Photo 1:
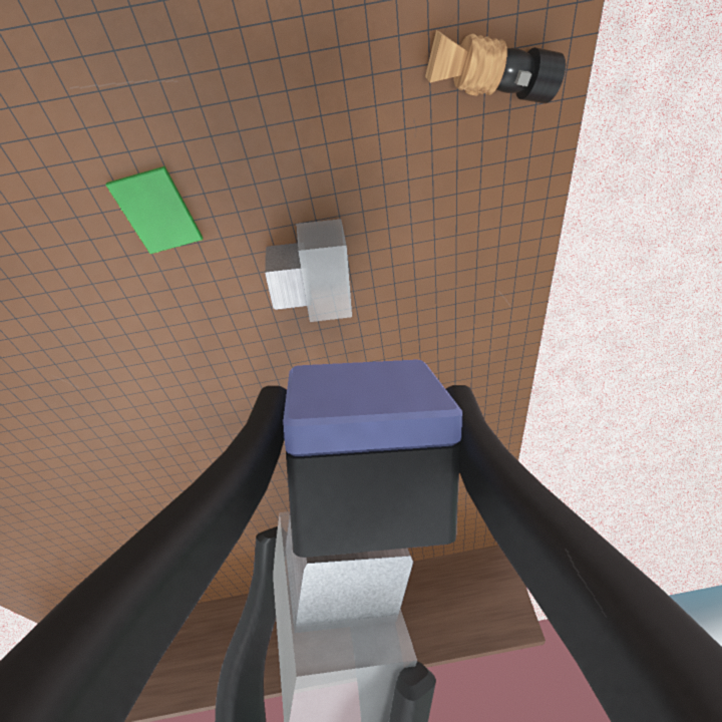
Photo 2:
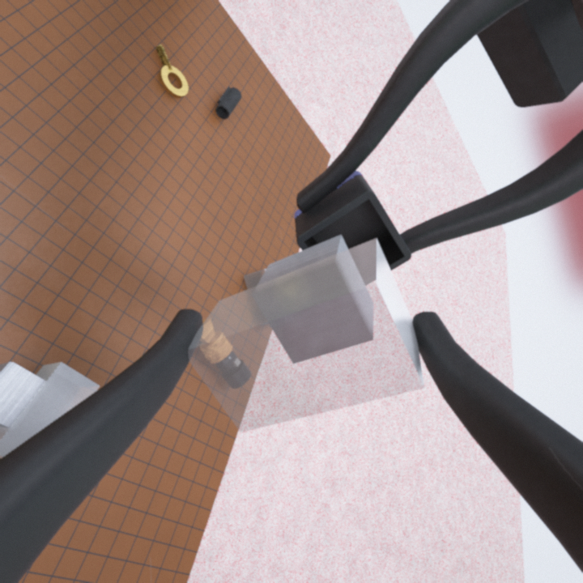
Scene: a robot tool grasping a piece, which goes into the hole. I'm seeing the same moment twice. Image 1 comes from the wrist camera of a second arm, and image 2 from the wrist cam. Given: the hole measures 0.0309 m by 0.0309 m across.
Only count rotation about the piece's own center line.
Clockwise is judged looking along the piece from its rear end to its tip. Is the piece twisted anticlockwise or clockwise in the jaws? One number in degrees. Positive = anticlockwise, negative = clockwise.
27.0
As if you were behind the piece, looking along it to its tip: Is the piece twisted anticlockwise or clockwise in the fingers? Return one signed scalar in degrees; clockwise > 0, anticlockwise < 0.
-27.0
